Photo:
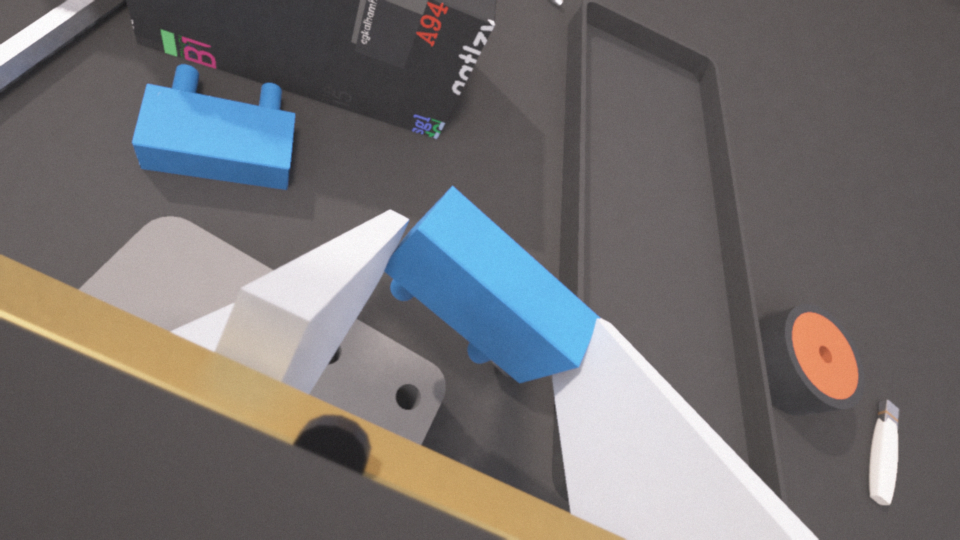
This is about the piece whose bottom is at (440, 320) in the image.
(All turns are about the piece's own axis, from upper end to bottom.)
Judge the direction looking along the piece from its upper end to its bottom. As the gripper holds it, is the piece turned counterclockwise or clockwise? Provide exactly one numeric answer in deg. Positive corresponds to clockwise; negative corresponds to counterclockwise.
9.6

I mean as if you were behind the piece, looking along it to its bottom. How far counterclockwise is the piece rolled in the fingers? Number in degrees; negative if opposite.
-9.6

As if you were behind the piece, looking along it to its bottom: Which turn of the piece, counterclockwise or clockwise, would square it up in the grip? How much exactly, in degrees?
counterclockwise, 9.6°

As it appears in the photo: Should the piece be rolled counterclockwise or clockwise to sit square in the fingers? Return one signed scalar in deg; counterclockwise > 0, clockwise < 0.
9.6
